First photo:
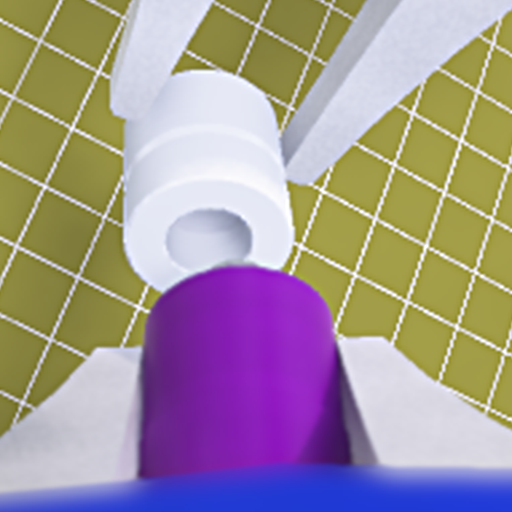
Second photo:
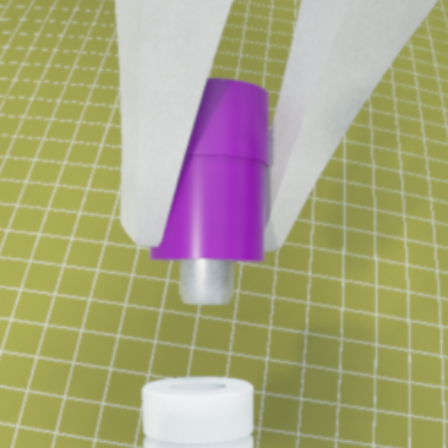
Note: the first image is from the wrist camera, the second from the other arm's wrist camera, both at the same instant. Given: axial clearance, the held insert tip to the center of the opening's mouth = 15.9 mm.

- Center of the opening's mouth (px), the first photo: (209, 242)
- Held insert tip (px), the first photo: (236, 285)
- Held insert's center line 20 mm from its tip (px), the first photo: (243, 426)
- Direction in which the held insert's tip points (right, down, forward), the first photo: [-0.01, -0.63, 0.78]
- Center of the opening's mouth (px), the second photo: (197, 385)
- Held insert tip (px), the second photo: (206, 303)
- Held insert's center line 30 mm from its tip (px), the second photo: (208, 133)
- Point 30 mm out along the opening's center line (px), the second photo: (194, 225)
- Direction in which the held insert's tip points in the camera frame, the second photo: [-0.01, 0.99, 0.13]
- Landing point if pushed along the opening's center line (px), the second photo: (207, 393)
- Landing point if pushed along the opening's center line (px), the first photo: (227, 191)

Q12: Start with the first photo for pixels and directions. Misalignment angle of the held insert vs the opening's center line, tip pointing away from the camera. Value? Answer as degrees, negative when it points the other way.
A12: 0.5

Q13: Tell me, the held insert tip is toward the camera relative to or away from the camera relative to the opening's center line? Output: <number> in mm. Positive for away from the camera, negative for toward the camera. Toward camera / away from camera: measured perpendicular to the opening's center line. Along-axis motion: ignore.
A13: -8

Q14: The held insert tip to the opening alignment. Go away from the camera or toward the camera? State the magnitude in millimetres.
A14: Away, 8 mm

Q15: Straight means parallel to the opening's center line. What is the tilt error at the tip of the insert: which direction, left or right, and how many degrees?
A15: Right, 2.0°

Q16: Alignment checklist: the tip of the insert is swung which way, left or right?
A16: right
